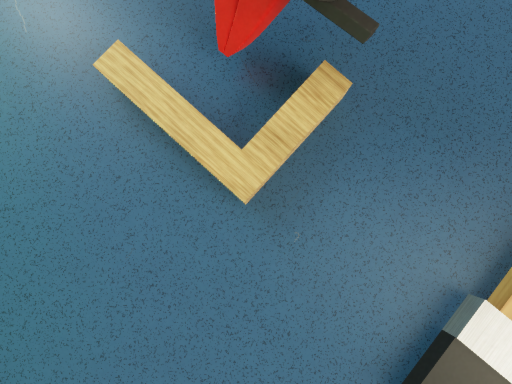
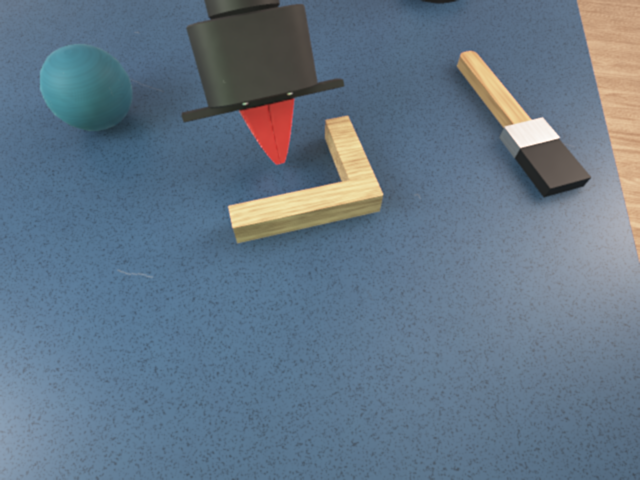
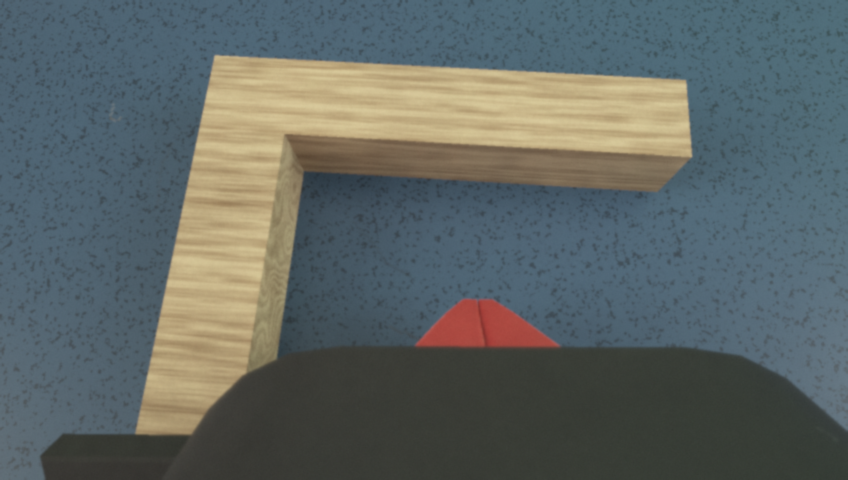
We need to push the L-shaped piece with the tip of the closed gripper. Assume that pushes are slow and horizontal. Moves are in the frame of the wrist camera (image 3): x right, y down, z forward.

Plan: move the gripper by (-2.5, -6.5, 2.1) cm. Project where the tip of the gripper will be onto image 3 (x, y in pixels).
(376, 73)

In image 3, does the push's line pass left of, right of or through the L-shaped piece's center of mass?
Right of it

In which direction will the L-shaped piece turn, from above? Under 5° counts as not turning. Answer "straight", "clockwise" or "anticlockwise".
anticlockwise

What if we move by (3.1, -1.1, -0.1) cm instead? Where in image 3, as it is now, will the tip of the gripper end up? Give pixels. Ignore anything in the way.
(613, 286)

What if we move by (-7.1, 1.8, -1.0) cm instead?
(141, 427)

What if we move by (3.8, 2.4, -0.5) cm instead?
(652, 447)
